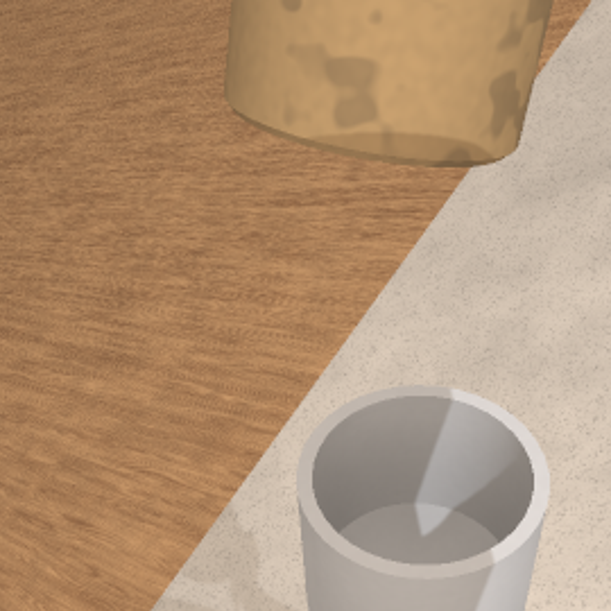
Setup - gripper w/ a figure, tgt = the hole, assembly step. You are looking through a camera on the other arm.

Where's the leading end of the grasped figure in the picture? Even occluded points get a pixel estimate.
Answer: (370, 124)
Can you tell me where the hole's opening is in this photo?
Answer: (422, 475)
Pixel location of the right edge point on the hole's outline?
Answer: (533, 477)
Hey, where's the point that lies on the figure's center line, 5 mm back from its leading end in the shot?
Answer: (385, 32)
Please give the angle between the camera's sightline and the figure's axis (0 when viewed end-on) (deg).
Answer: 78 degrees
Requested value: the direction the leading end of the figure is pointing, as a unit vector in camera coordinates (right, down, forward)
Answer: [-0.15, 0.82, 0.56]
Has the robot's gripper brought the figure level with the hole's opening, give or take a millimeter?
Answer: No
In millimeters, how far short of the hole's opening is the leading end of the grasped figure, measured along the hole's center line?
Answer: 30.2 mm
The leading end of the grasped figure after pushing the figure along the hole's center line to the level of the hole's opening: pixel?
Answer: (370, 460)
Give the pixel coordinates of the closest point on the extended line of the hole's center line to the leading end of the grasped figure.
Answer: (442, 139)
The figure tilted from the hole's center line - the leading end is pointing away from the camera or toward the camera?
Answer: Toward
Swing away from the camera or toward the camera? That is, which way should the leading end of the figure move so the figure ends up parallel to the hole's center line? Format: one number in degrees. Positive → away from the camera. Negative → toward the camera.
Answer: 19
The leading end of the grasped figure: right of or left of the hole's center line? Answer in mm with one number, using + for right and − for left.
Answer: -4.2
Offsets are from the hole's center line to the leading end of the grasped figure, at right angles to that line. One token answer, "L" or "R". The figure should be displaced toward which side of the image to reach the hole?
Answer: R
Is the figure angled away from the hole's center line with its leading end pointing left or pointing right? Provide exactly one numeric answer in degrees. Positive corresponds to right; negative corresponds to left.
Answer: -9
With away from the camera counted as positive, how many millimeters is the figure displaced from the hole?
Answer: 1.5 mm
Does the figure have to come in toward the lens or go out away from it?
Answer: in
